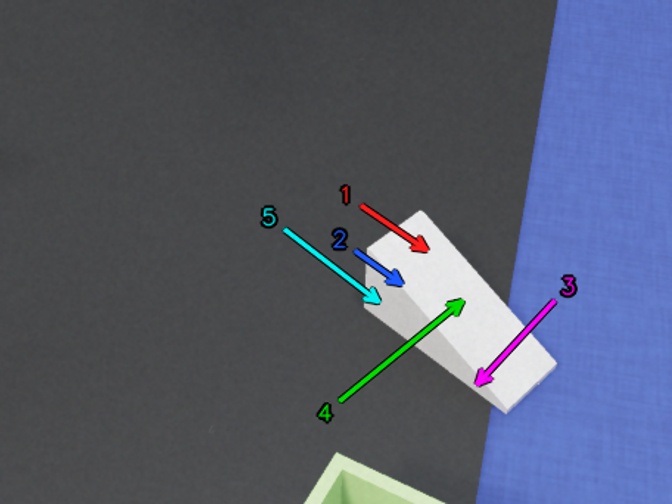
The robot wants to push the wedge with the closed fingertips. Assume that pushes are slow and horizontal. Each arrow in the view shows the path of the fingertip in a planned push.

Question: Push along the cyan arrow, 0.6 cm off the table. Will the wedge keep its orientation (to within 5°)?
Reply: No.
